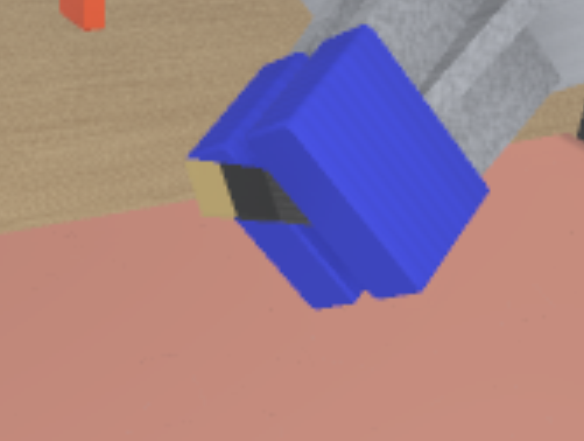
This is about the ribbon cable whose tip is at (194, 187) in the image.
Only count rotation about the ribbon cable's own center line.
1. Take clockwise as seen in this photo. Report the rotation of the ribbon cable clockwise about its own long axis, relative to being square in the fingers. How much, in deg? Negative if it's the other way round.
-25
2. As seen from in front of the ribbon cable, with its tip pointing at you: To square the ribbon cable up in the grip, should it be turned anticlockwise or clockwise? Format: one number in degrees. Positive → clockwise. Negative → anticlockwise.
25
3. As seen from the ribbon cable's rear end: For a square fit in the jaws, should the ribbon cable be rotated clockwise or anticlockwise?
anticlockwise
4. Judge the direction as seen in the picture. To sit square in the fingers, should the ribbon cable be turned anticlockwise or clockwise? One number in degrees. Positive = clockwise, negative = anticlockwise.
25
